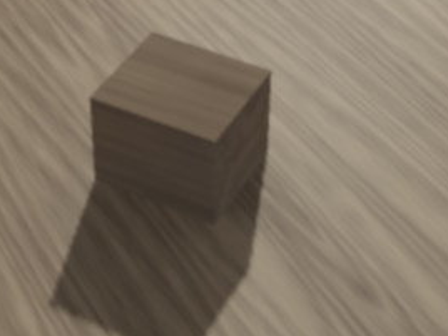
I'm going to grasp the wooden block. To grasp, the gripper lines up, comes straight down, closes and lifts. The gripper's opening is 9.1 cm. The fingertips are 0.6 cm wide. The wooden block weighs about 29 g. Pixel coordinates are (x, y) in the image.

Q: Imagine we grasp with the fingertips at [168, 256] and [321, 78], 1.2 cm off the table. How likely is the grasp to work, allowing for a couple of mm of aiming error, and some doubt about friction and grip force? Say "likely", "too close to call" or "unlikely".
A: too close to call
